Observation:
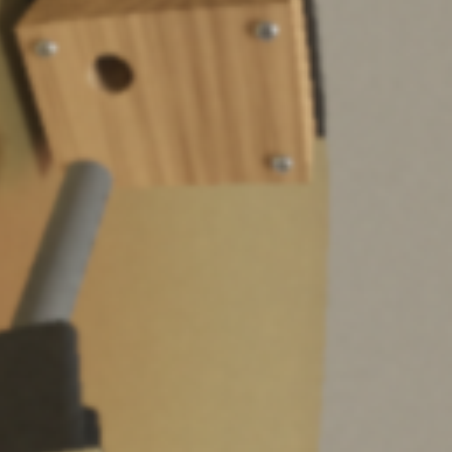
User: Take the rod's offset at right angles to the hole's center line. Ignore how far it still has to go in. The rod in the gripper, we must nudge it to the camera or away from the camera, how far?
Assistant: To the camera, 7.2 mm.
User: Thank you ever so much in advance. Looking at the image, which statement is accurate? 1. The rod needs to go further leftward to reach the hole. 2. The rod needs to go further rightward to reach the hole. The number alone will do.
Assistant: 1
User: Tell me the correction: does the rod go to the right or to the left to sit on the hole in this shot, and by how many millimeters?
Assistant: To the left, 4.8 millimeters
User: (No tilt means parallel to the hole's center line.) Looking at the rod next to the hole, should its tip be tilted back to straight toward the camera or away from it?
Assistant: Its tip should be tilted back away from the camera.
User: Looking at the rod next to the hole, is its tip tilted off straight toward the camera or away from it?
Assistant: Its tip is tilted off toward the camera.
